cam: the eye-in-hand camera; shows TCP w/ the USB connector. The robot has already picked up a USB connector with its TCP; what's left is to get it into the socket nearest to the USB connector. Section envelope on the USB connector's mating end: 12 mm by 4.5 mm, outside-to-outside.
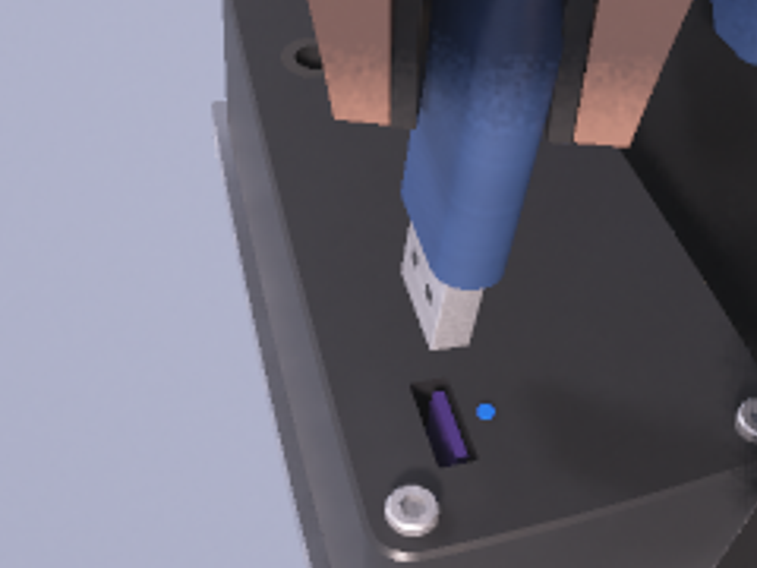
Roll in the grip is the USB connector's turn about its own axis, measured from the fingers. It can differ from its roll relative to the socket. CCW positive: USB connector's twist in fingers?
+23°
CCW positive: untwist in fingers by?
-23°
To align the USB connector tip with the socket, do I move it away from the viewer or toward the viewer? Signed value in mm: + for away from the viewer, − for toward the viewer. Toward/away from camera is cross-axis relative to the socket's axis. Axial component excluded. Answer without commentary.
-6.9
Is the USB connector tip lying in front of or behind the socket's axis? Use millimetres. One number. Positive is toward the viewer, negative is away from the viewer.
-6.9
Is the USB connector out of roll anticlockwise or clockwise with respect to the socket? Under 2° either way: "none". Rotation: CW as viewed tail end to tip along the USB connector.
none
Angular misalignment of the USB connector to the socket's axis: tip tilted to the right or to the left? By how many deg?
left, 3°
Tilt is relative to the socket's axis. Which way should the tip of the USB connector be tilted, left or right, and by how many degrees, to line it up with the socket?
Right, 3 degrees
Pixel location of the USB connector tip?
(434,307)
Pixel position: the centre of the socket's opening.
(443,421)
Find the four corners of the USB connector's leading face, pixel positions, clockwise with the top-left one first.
(400,271), (437,267), (469,346), (430,352)
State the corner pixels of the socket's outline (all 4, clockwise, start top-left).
(408,383), (447,376), (479,460), (438,468)
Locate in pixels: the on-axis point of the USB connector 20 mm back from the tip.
(463,174)
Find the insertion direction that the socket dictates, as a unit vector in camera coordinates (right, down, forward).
[-0.08, 0.83, 0.55]
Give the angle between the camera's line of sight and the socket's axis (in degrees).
34°
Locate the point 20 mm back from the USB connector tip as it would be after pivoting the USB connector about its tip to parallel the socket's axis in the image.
(452,175)
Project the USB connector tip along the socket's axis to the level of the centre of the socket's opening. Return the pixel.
(425,370)
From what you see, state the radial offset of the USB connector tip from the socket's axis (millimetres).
7.6 mm
